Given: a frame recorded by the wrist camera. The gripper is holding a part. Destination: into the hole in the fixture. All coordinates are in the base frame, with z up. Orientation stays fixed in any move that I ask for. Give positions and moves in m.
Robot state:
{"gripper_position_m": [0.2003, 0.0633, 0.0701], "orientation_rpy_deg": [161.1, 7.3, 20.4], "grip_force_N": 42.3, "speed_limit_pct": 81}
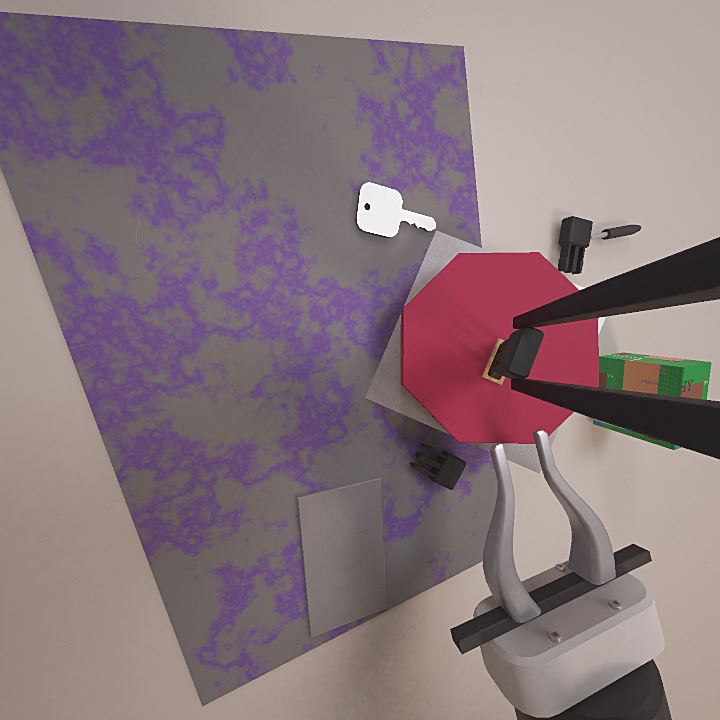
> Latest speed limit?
81%
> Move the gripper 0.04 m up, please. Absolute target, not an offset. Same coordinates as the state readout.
[0.2003, 0.0633, 0.1101]
